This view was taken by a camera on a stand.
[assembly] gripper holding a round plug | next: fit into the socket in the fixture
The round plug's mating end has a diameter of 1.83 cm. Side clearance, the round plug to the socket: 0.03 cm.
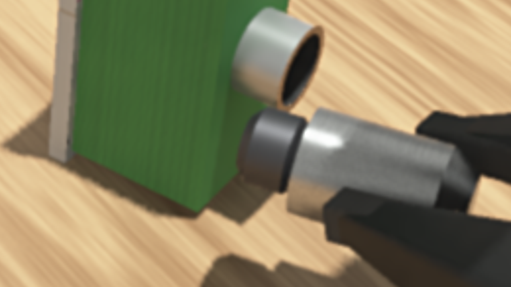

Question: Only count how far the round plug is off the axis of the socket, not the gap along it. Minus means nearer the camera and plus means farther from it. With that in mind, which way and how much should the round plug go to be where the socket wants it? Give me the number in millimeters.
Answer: +22.1 mm

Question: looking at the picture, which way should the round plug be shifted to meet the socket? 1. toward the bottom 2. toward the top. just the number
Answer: 2

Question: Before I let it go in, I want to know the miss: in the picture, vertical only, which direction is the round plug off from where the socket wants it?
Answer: Down

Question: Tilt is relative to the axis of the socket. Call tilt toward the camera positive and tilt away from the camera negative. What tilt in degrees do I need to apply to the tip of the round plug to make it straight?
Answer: -8°

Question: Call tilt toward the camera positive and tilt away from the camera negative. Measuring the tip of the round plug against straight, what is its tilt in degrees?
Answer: +8°

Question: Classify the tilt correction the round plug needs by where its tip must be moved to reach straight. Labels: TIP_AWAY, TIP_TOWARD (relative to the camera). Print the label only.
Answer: TIP_AWAY

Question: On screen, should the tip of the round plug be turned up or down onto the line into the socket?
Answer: up

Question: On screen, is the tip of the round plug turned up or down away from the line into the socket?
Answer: down
